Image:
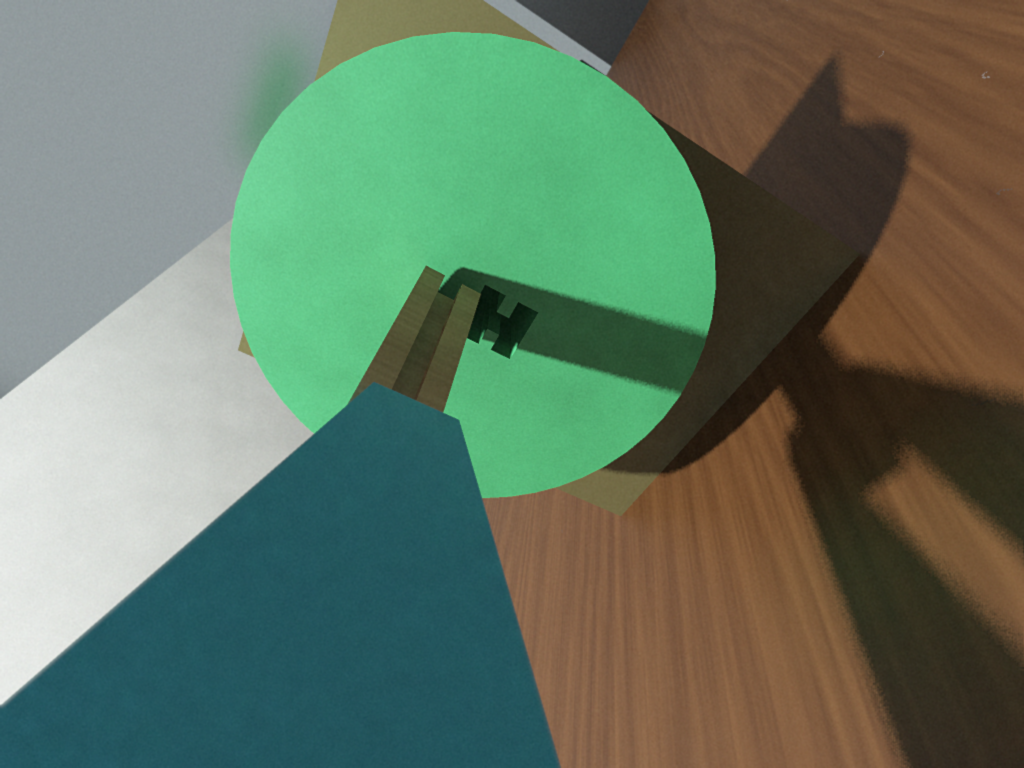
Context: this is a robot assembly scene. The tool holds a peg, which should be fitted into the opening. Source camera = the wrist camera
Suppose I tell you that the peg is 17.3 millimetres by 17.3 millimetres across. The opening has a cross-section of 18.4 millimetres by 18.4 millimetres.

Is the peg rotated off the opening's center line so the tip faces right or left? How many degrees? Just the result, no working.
Right, 2°
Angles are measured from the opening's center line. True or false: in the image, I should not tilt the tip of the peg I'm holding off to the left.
False
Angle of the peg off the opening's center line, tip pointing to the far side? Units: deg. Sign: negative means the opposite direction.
-8
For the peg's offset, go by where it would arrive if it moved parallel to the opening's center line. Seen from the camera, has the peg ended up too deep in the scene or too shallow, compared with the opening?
Too shallow
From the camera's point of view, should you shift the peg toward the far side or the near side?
The far side
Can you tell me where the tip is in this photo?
(442, 301)
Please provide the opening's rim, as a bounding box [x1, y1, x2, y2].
[458, 287, 538, 356]
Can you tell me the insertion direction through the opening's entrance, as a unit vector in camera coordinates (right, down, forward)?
[0.02, -0.50, 0.86]
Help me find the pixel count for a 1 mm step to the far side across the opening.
3.0
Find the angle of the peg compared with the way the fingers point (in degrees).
10°
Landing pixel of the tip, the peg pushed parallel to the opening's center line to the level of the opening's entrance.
(444, 297)
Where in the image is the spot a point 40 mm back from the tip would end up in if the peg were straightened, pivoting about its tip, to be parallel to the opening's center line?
(418, 363)
